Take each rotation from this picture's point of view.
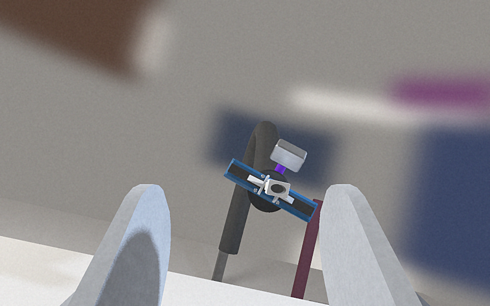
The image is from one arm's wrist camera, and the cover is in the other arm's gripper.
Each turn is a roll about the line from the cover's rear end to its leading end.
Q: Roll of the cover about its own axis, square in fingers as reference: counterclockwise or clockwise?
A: counterclockwise
